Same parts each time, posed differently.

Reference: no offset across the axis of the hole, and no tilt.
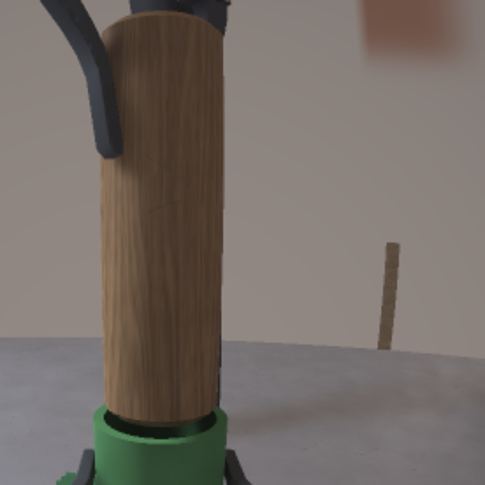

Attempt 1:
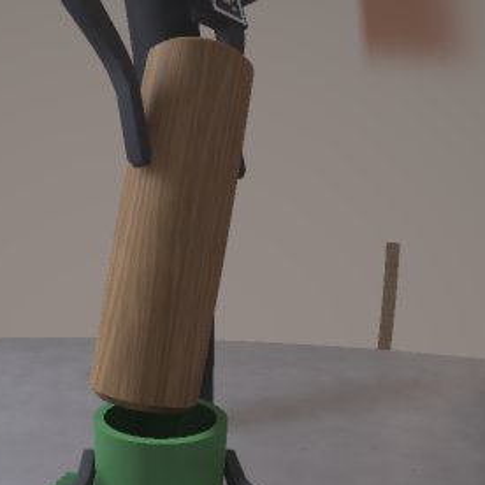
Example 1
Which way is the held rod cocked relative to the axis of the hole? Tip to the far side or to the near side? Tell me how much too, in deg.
near side, 8°

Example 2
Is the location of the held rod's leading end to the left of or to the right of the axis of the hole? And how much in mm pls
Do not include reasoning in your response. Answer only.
left, 4.3 mm

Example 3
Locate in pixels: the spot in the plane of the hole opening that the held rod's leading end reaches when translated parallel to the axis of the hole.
x=142, y=410

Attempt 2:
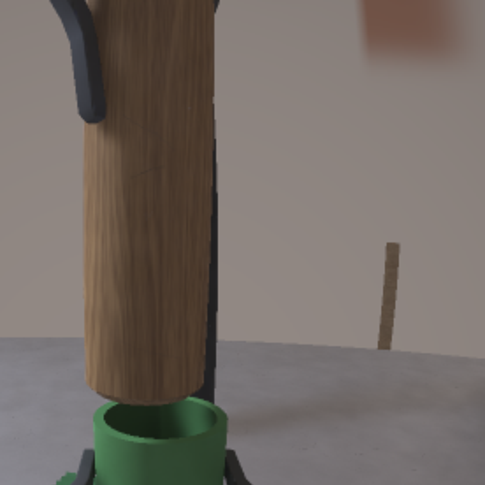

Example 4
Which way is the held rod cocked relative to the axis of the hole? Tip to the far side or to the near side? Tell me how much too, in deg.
far side, 1°

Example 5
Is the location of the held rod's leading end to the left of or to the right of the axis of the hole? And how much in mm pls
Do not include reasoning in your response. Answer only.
left, 3.7 mm

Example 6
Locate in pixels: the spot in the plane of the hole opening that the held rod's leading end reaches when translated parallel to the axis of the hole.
x=144, y=421

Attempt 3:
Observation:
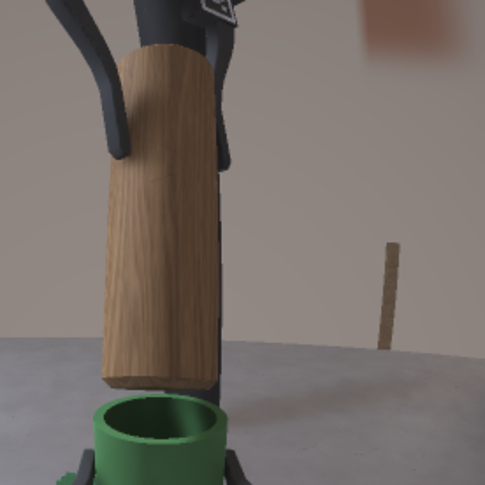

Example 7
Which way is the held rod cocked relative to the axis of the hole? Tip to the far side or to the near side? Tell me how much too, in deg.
near side, 21°

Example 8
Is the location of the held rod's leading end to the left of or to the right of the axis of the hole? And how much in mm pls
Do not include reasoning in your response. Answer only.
left, 0.3 mm

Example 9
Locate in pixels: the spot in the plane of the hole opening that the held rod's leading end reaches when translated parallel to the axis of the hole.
x=159, y=419

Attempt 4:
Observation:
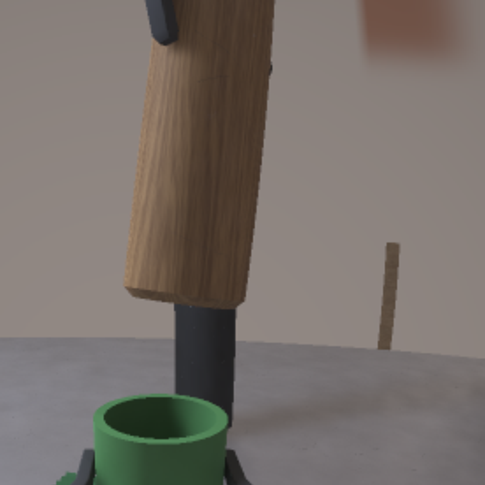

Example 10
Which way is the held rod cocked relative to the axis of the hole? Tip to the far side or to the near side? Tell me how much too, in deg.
near side, 5°

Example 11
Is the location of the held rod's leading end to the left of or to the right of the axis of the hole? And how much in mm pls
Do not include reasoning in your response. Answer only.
right, 4.6 mm

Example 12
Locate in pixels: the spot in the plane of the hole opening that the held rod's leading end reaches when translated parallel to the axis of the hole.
x=180, y=420

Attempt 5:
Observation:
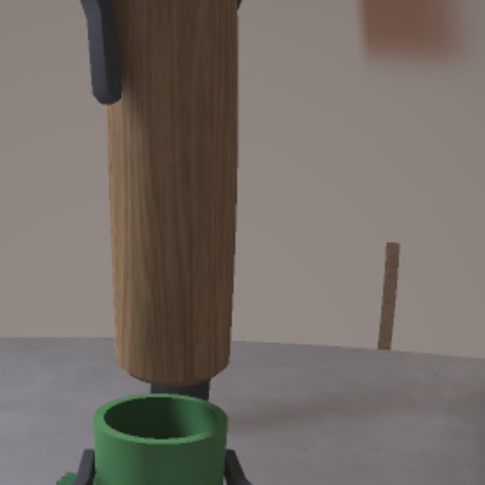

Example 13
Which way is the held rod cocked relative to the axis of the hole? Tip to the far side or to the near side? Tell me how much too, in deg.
far side, 9°

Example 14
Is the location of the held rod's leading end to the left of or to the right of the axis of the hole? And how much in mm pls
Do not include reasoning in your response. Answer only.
right, 2.7 mm

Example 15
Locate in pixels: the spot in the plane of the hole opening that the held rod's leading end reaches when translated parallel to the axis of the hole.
x=171, y=412

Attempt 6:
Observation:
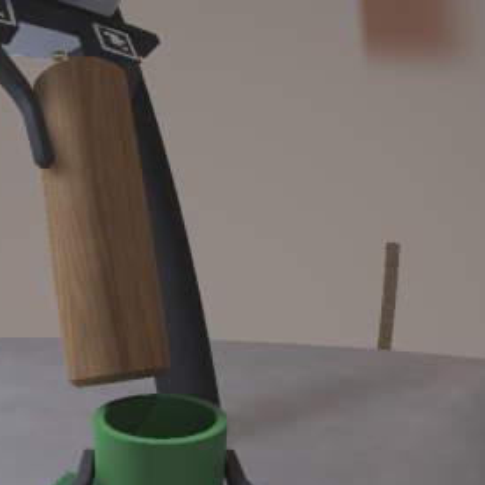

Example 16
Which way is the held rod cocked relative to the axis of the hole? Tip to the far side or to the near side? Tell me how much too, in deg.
near side, 16°

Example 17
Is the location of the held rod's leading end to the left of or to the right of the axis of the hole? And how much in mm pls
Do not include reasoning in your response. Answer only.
left, 9.6 mm

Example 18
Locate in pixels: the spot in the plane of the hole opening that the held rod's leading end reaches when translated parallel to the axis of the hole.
x=120, y=400

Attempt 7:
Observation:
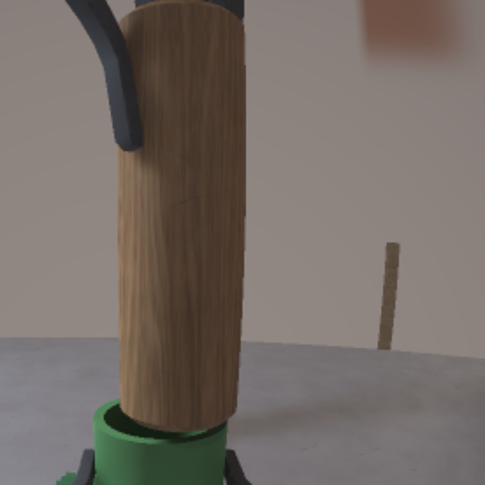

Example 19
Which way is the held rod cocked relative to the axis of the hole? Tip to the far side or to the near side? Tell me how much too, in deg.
0°

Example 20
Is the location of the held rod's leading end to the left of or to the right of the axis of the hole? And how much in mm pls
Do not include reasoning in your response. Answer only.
right, 4.1 mm

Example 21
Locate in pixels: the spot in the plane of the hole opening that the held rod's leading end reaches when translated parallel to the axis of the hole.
x=178, y=423
